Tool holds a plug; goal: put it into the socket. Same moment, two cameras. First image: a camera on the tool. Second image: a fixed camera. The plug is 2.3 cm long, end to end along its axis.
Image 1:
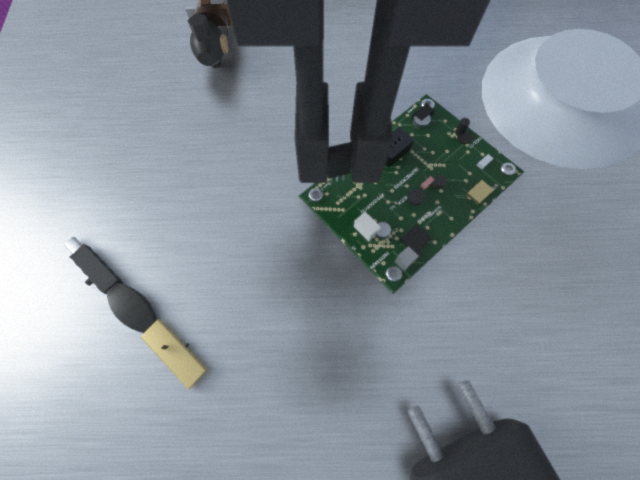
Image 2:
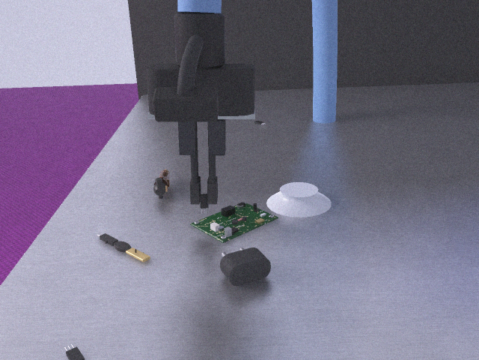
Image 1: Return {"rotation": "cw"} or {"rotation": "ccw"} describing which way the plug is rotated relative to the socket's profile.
{"rotation": "cw"}
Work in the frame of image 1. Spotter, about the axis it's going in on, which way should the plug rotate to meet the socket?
Counterclockwise
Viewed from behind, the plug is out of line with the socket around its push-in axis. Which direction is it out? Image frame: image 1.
Clockwise
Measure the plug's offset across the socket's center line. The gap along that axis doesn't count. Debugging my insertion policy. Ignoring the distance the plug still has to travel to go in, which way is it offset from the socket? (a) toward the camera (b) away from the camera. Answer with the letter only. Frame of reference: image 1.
a
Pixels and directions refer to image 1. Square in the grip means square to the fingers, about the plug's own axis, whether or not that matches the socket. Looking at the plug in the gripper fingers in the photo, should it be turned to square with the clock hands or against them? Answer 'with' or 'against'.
with
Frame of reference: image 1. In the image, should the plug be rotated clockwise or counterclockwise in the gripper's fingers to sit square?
clockwise
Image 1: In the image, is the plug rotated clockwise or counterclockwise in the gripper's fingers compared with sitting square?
counterclockwise
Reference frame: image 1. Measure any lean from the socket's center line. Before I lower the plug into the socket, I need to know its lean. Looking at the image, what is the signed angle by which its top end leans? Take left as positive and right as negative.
-2°
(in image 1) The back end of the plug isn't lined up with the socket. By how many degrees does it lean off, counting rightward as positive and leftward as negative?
+2°
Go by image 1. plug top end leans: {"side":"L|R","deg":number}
{"side":"R","deg":2}
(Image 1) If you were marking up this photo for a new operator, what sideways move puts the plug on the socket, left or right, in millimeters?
Right, 21.2 mm
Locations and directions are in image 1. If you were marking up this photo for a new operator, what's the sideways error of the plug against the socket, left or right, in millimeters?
Left, 21.2 mm
